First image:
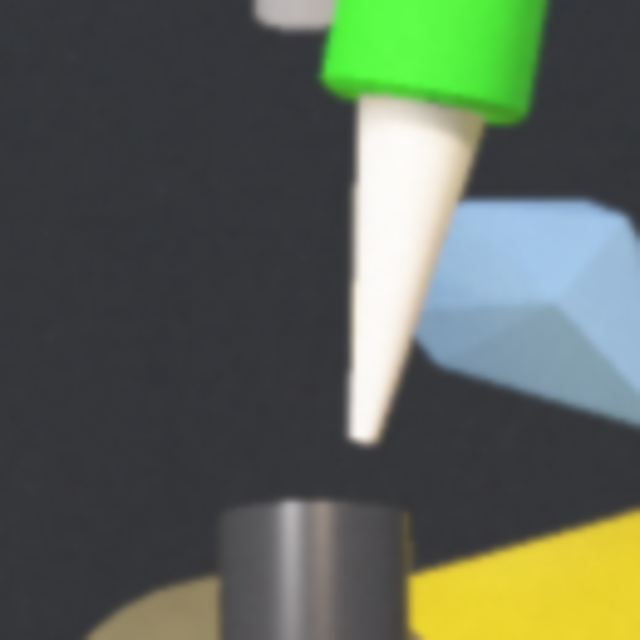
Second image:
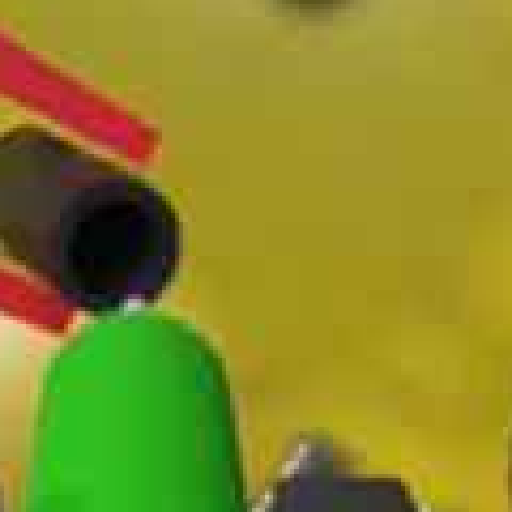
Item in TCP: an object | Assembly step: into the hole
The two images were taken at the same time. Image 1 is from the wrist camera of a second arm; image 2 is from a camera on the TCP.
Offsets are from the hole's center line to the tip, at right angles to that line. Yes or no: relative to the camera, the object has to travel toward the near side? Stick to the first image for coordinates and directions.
Yes

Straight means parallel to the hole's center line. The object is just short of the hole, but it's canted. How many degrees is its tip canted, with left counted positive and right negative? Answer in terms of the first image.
+11°

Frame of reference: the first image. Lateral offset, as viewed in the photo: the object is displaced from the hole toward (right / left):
Right

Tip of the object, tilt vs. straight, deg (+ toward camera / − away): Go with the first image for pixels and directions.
-19°
